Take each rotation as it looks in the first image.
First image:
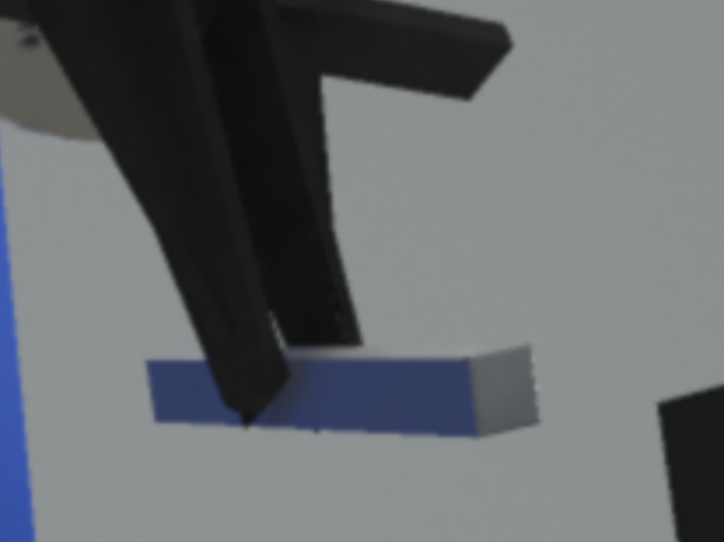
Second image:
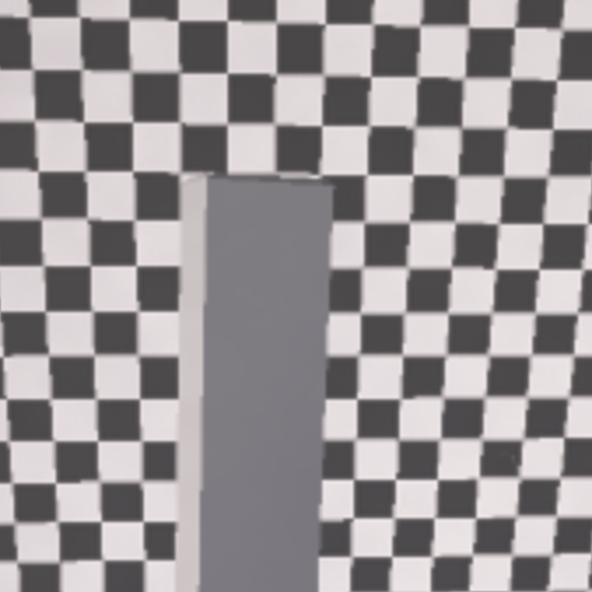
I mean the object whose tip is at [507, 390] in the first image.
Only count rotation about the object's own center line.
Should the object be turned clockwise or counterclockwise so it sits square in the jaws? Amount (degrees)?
13.7 deg clockwise
